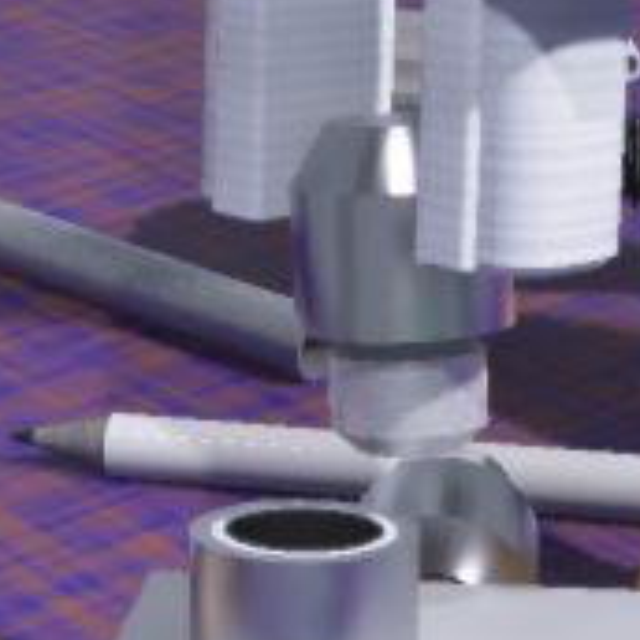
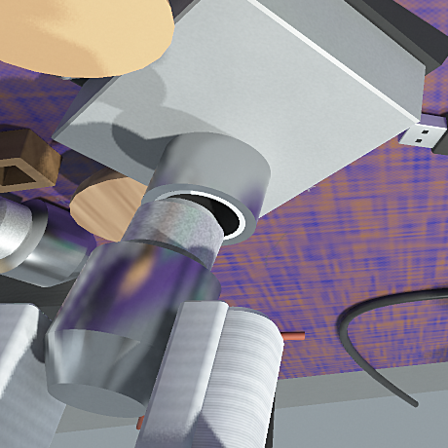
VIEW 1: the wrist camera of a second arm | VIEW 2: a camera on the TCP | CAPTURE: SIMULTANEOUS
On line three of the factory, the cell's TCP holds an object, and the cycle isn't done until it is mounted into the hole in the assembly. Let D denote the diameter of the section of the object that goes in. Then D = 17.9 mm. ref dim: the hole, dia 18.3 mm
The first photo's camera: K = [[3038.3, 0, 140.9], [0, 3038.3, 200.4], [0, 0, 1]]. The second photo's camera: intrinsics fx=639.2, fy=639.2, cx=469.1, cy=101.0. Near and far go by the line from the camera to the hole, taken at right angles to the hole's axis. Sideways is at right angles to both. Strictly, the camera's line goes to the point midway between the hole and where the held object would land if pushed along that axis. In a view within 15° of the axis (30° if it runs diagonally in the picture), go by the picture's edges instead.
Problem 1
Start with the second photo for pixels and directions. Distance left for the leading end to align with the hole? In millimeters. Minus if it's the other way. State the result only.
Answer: -2.8
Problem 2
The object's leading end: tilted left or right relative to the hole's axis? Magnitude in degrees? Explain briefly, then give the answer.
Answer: Leading end at [185, 215]
30 mm back along its center line: [118, 357]
If it were straight, that would be at [130, 357]
The difference has a component of 11.6 px left
At about 6.08 px/mm, that's 11.6 / 6.08 = 1.9 mm
Its tail end leans asin(1.9 / 30) = 4° that way, so its leading end points right
Answer: Right, 4°
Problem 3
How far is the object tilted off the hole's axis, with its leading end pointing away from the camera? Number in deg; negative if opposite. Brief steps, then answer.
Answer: If it were straight, the object would be seen about 60° from end-on
It's seen about 62° from end-on
Its tail end leans 62 - 60 = 2° away from the camera, so its leading end points toward the camera
Answer: -2
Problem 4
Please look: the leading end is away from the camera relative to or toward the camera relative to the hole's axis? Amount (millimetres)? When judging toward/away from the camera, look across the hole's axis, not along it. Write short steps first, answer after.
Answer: The second photo: leading end at [185, 215], hole at [199, 216]
The first photo: leading end at [410, 446], hole at [304, 530]
Let g be the gap along the axis, d the offset away from the second photo's camera, and s the offset to the right in the second photo
s ≈ -2.8 mm
In the second photo it looks 0.4 mm out along the axis: 0.86 g + 0.5 d = 0.4
In the first photo it looks 12.0 mm across the axis (right is positive): -0.96 d + 0.27 s = 12.0
Solving: g = 8.2 mm, d = -13.3 mm
Answer: Toward, 13.3 mm
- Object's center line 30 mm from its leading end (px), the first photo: [399, 184]
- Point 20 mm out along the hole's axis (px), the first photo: [305, 356]
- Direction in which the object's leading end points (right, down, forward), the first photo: [0.05, 0.99, 0.12]
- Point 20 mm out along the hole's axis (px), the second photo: [170, 296]
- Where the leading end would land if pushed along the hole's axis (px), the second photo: [198, 183]
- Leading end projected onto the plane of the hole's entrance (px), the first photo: [409, 516]
